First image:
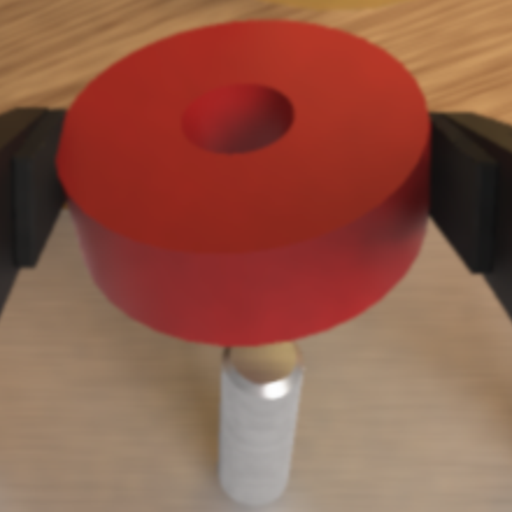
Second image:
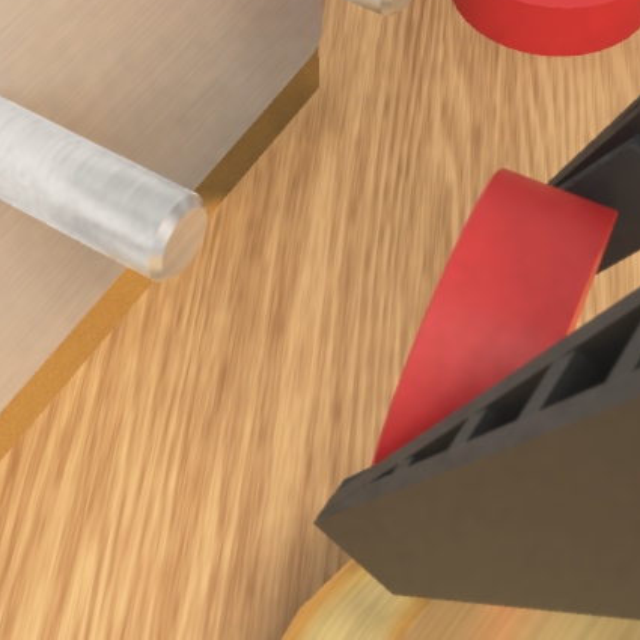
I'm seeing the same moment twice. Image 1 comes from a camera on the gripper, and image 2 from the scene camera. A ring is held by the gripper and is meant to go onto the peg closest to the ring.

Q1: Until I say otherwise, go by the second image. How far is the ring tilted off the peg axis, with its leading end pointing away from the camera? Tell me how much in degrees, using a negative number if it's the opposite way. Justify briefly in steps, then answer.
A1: If it were straight, the ring would be seen about 76° from end-on
It's seen about 85° from end-on
Its back end leans 85 - 76 = 9° farther from the camera, so its leading end points closer to the camera
Answer: -9
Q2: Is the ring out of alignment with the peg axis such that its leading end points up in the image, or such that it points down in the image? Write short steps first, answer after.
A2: Leading end at (435, 339)
10 mm back along its center line: (510, 371)
If it were straight, that would be at (507, 375)
The difference has a component of 6.0 px up in the image
At about 8.14 px/mm, that's 6.0 / 8.14 = 0.7 mm
Its back end leans asin(0.7 / 10) = 4° that way, so its leading end points down in the image
Answer: Down
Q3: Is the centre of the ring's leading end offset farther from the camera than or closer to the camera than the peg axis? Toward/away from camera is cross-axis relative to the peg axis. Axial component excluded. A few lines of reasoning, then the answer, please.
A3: The second image: leading end at (435, 339), peg at (184, 242)
The first image: leading end at (250, 205), peg at (263, 355)
Let g be the gap along the axis, d the offset away from the second image's camera, and s the offset downward in the second image
s ≈ -3.5 mm
In the second image it looks 33.5 mm out along the axis: 0.91 g + 0.4 d = 33.5
In the first image it looks -3.5 mm across the axis (right is positive): -0.62 d + 0.78 s = -3.5
Solving: g = 36.3 mm, d = 1.2 mm
Answer: Farther
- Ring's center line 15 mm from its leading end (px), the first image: (237, 117)
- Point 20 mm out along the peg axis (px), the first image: (270, 276)
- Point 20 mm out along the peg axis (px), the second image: (311, 307)
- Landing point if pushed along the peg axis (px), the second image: (200, 220)
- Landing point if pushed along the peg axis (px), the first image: (240, 358)
